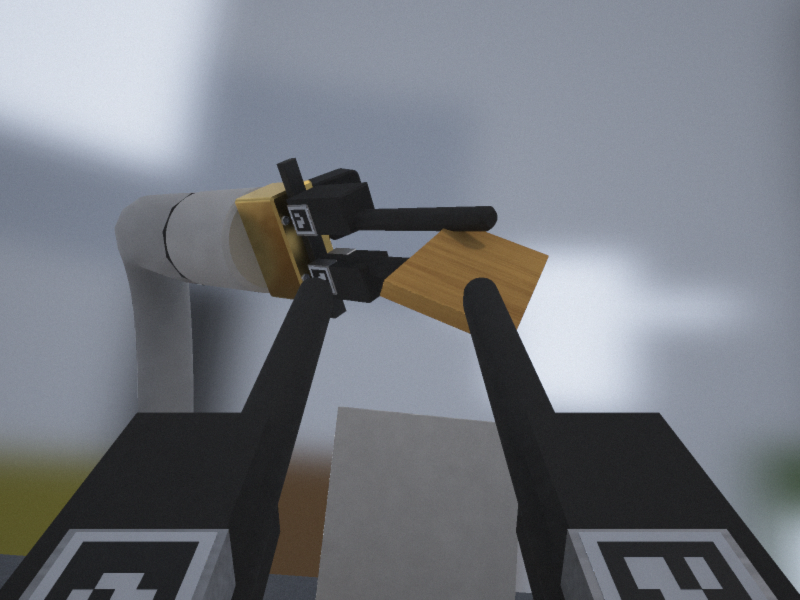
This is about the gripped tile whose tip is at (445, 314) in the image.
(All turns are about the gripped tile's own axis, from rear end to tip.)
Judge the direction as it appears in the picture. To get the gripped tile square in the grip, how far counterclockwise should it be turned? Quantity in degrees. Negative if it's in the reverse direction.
29.2
